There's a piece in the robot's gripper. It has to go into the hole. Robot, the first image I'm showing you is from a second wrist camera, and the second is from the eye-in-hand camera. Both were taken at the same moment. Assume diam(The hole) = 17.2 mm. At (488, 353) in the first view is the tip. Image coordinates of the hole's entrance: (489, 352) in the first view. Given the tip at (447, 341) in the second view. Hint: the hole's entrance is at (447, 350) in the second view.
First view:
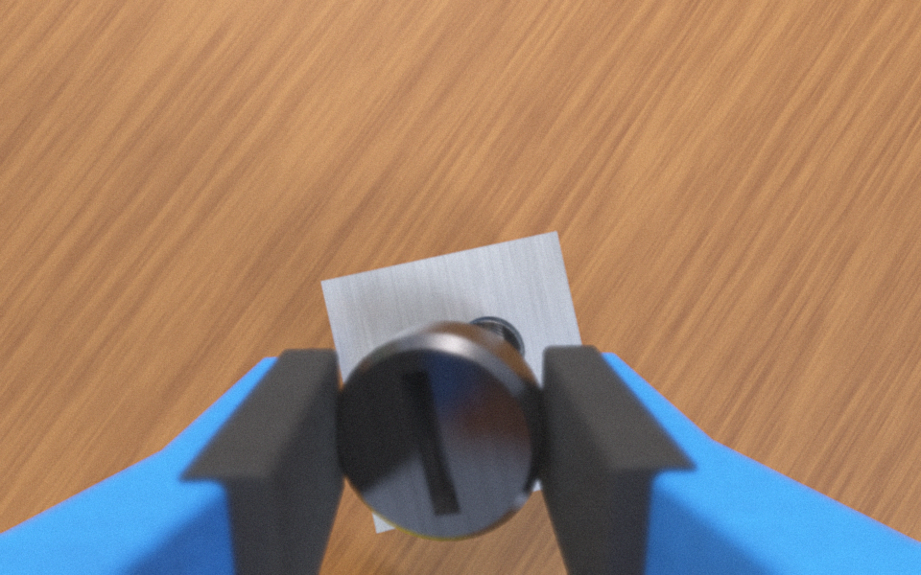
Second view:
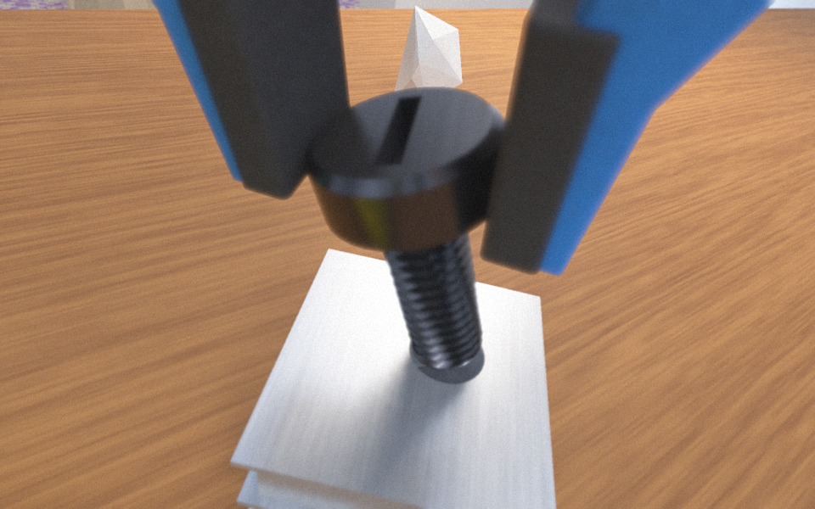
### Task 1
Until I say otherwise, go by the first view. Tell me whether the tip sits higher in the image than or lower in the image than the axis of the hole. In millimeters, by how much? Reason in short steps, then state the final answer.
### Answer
Tip at (488, 353), hole at (489, 352)
Gap along the axis ≈ 2.6 mm
Pushed straight in, it lands at (486, 352)
Its miss has a component of 0.8 px up in the image
Scale that way ≈ 4.29 px/mm
Offset = 0.8 / 4.29 = 0.2 mm
Final answer: Higher, 0.2 mm
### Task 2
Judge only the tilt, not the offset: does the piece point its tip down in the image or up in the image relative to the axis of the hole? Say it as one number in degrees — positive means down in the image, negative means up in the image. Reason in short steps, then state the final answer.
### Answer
Tip at (488, 353)
50 mm back along its center line: (433, 440)
If it were straight, that would be at (547, 388)
The difference has a component of 53.2 px down in the image
At about 7.23 px/mm, that's 53.2 / 7.23 = 7.4 mm
Its rear end leans asin(7.4 / 50) = 9° that way, so its tip points up in the image
Final answer: -9
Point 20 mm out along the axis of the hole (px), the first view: (505, 362)
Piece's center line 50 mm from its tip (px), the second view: (402, 136)
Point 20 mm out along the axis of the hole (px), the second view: (468, 286)
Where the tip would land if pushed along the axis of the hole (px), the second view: (445, 349)
